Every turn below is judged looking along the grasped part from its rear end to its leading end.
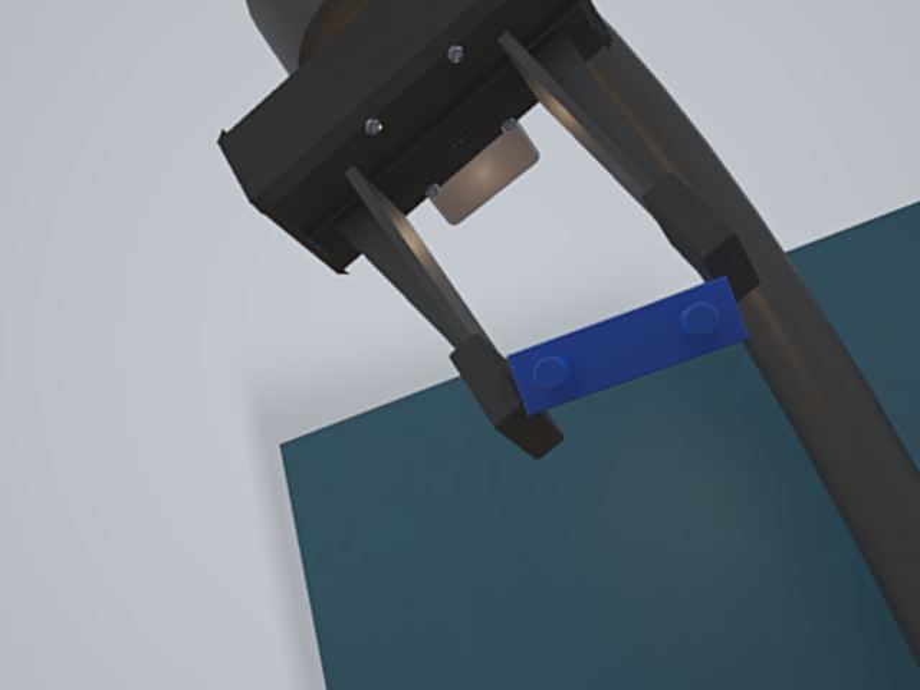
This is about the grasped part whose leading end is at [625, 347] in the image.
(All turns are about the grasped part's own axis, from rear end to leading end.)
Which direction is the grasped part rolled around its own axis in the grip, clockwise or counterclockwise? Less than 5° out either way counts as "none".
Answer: counterclockwise
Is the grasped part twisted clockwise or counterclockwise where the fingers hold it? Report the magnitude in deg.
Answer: counterclockwise, 19°
